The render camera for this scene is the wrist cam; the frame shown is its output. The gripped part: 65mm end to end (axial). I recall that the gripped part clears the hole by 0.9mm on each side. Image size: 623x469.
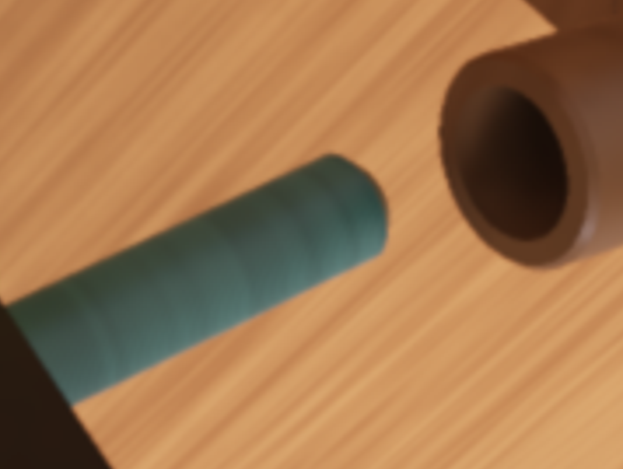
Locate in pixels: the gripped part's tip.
(364,198)

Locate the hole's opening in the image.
(509,163)

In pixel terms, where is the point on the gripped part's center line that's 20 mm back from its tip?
(88,331)

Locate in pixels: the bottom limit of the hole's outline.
(535,240)

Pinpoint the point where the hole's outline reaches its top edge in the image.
(482,87)

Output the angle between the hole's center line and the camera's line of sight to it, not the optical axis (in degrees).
53°

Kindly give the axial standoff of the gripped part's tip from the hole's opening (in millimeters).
2 mm

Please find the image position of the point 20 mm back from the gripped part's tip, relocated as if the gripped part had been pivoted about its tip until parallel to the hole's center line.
(78,287)

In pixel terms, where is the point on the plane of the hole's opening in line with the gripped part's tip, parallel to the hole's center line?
(385,192)

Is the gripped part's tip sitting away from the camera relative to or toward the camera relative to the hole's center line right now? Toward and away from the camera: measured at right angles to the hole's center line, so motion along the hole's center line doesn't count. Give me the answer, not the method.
away

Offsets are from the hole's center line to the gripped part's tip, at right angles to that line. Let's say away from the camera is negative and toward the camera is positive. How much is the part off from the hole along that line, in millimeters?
-12 mm

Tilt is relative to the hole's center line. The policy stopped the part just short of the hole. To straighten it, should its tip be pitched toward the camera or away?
Its tip should be pitched away from the camera.

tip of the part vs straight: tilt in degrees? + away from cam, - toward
-3°

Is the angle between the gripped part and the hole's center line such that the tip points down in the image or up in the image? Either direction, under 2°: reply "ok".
up

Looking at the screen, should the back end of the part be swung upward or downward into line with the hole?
upward

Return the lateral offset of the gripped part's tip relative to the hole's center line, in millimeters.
12 mm

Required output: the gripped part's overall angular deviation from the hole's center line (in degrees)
8°
